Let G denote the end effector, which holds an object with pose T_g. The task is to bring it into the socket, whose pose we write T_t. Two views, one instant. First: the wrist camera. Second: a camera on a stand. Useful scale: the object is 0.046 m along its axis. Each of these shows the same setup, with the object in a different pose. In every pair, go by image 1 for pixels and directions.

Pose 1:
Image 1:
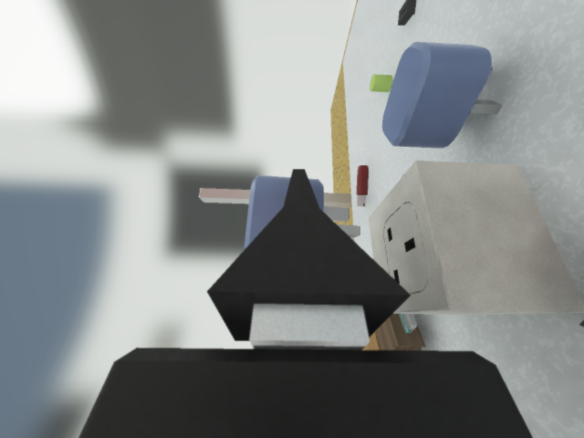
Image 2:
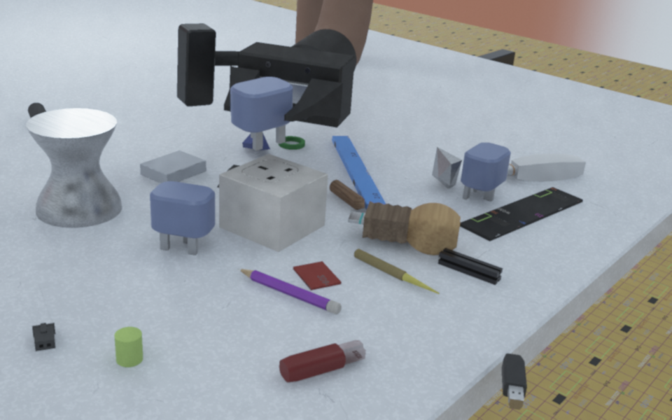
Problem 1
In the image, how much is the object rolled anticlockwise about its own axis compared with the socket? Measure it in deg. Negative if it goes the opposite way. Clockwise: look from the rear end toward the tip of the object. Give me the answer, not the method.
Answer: -13
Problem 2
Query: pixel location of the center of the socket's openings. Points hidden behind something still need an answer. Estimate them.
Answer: (401, 249)
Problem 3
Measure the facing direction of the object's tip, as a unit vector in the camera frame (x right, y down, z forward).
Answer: [1.00, 0.07, 0.01]

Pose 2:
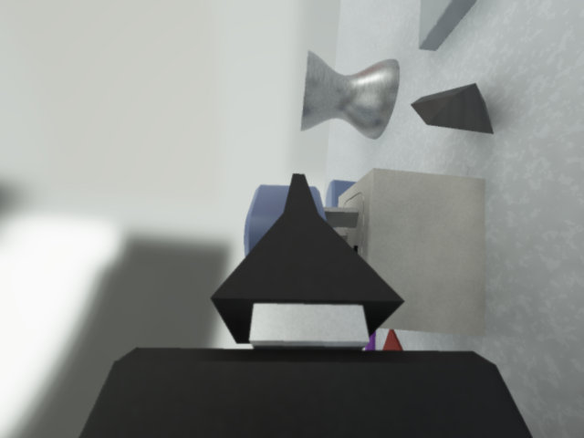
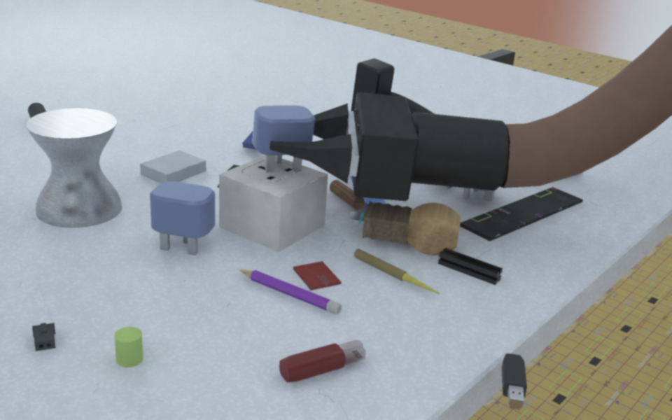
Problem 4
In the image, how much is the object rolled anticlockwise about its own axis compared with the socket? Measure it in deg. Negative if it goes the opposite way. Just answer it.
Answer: -37
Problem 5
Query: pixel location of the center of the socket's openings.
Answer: (350, 230)
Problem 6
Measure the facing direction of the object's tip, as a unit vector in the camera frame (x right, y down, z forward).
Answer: [1.00, 0.03, 0.03]
